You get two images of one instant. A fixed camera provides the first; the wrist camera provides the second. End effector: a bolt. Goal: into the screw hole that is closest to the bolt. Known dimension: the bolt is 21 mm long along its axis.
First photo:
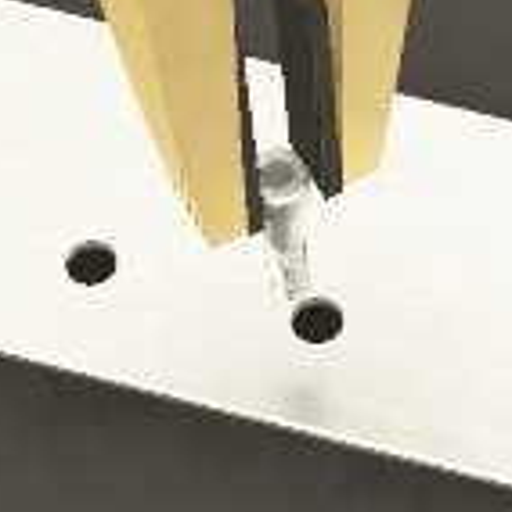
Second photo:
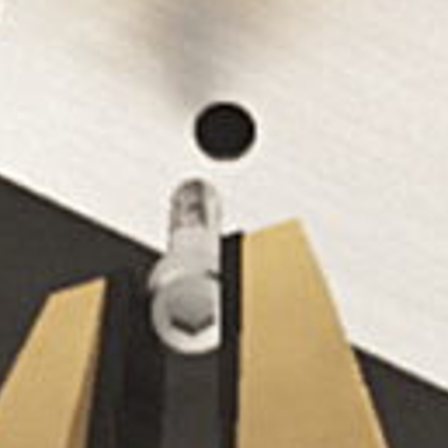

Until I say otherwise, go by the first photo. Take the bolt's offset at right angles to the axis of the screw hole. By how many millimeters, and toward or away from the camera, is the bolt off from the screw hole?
1.8 mm toward the camera.

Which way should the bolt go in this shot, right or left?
It should go right.

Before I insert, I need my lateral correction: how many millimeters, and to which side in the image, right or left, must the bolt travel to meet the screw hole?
2.3 mm, right
